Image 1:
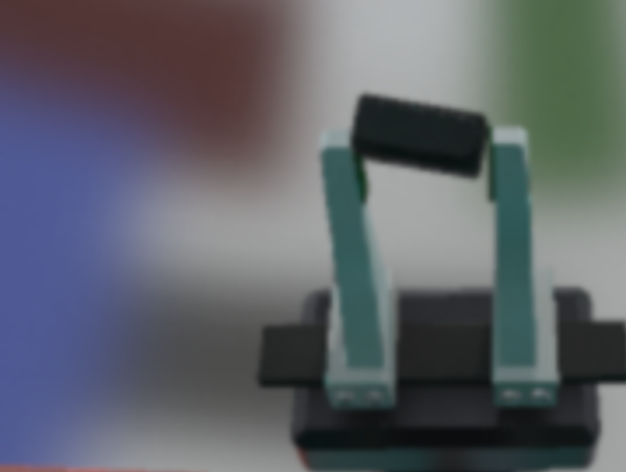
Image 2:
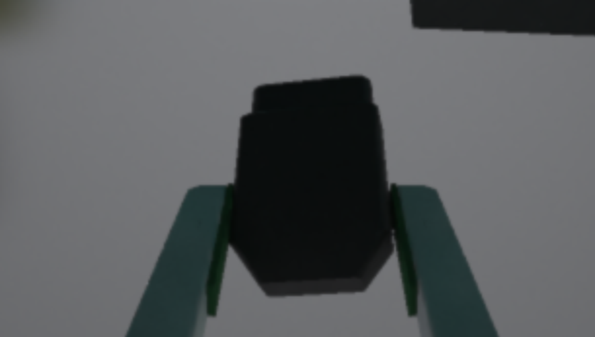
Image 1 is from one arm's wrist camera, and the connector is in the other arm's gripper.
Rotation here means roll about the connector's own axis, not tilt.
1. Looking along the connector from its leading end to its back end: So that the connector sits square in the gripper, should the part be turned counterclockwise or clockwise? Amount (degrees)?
counterclockwise, 11°
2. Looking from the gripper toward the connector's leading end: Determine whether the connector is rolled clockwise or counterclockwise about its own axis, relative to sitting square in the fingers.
counterclockwise
